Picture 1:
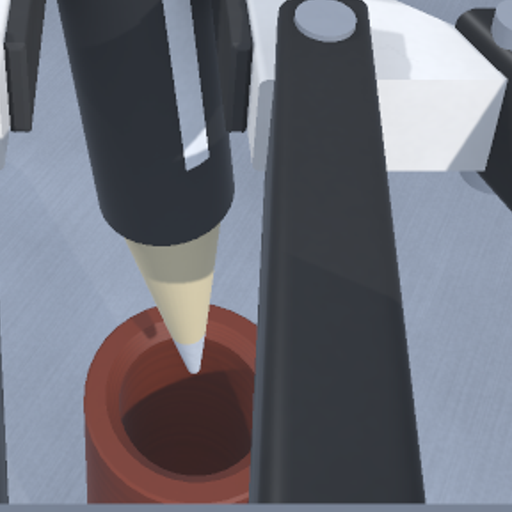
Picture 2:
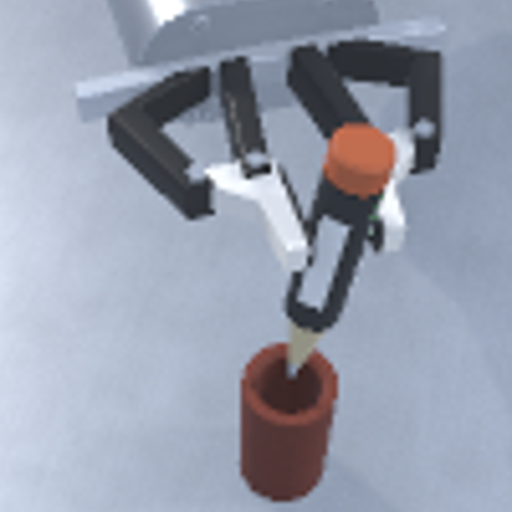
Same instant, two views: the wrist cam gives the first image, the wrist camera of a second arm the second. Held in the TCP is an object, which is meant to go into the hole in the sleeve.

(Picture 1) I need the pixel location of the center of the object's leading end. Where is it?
(193, 367)
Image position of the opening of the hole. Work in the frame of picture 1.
(192, 394)
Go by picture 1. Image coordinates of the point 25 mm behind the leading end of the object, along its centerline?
(173, 238)
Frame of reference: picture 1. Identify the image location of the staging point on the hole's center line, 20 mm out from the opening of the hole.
(197, 296)
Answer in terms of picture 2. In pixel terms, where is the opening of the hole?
(290, 382)
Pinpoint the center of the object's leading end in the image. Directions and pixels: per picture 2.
(291, 374)
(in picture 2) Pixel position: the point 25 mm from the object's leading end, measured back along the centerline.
(307, 325)
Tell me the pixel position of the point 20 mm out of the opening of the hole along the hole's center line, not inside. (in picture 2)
(293, 346)
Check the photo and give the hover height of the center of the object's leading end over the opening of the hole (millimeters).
5
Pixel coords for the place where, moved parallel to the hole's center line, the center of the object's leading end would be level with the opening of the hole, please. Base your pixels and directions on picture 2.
(290, 383)
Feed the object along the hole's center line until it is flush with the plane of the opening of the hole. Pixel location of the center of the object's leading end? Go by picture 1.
(192, 392)
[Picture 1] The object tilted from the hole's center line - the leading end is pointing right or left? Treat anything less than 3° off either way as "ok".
Right
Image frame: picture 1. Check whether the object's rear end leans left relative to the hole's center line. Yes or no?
Yes
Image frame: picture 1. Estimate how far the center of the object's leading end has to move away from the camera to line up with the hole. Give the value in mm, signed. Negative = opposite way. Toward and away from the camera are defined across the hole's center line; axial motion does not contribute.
0
